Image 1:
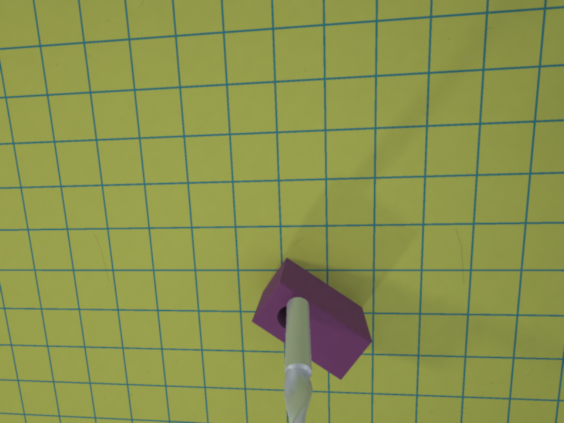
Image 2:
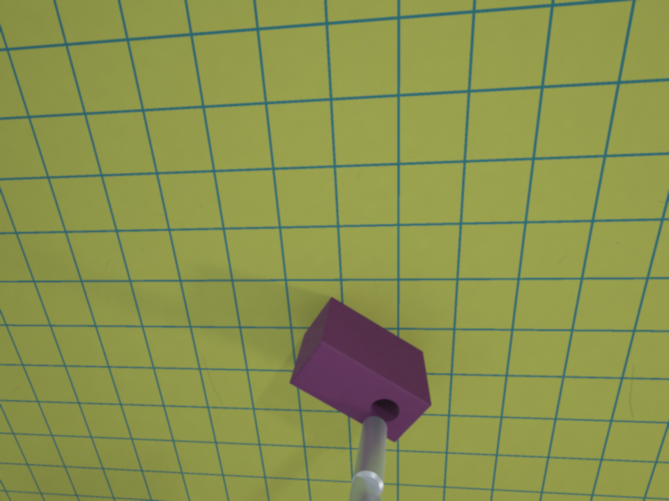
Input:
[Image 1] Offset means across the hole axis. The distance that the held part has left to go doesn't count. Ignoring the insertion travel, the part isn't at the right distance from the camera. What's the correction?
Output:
Move it farther from the camera.

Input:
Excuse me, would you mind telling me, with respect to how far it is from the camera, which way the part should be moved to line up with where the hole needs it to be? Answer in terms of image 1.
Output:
Farther from the camera

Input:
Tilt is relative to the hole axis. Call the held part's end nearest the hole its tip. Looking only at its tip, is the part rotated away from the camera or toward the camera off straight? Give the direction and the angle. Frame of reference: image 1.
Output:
Toward the camera, 16°

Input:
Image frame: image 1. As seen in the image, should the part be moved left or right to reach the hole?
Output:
Left

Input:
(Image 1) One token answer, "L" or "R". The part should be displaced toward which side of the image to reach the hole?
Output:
L

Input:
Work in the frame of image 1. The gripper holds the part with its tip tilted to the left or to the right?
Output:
The tip is tilted to the left.
